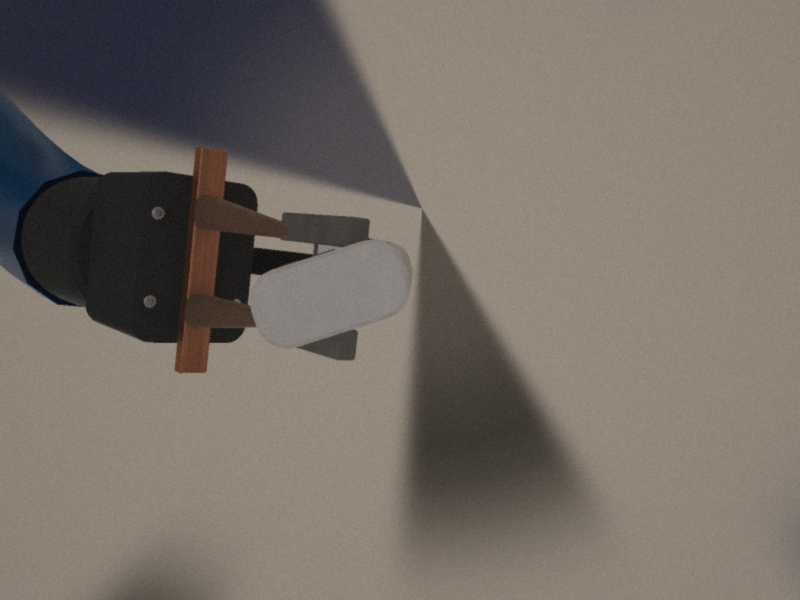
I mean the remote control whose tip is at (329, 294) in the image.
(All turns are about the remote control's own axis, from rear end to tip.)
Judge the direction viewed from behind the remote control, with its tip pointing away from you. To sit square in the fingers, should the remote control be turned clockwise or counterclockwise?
Counterclockwise

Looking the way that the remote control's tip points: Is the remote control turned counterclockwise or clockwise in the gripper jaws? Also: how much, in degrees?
24 deg clockwise

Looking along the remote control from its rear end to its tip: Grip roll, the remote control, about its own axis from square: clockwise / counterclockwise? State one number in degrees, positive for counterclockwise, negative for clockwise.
-24
